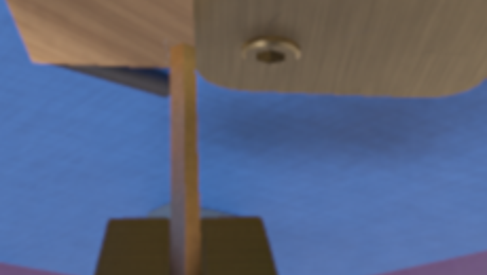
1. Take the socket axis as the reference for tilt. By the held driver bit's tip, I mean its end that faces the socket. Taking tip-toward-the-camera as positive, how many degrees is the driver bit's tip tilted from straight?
-19.6 degrees
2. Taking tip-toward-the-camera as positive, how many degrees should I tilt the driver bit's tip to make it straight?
19.6 degrees
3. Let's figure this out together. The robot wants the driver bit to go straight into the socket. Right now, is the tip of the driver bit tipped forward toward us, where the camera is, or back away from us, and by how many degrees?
Back away from us, 19.6 degrees.
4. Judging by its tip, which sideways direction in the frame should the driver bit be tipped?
Right
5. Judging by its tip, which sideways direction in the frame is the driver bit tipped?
Left
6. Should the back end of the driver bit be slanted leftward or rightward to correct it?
It should be slanted leftward.
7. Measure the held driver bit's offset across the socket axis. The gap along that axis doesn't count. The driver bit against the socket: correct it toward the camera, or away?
away
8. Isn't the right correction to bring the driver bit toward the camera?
No
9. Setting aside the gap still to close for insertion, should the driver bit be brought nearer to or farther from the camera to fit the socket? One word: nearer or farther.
farther
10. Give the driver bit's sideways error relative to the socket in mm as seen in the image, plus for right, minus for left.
-11 mm
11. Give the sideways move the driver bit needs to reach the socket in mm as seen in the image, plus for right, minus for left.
+11 mm
